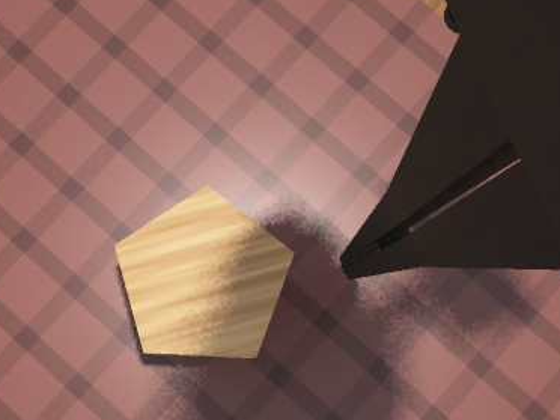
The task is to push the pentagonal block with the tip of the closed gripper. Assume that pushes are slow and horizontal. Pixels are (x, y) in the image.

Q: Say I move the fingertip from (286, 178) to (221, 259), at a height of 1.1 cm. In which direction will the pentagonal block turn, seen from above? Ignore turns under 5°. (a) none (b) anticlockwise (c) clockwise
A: a

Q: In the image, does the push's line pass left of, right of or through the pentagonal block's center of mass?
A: Through it

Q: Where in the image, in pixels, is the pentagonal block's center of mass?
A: (202, 283)

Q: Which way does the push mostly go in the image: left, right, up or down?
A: down
